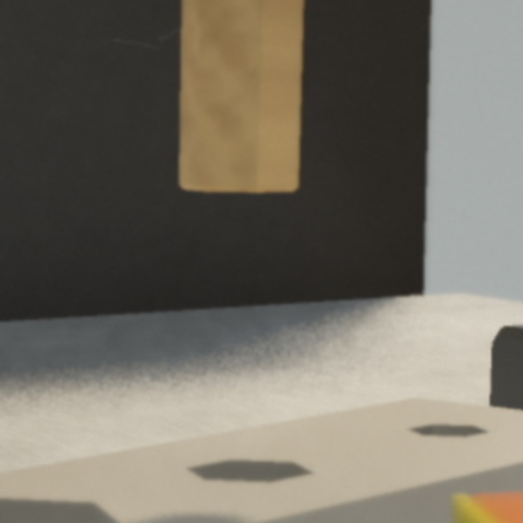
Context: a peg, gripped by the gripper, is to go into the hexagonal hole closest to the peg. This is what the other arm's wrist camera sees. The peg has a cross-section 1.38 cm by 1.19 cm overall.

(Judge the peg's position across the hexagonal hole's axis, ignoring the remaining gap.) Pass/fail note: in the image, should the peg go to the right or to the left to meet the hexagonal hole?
To the right
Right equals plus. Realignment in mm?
1 mm
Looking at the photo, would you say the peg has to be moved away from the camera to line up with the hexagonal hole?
Yes
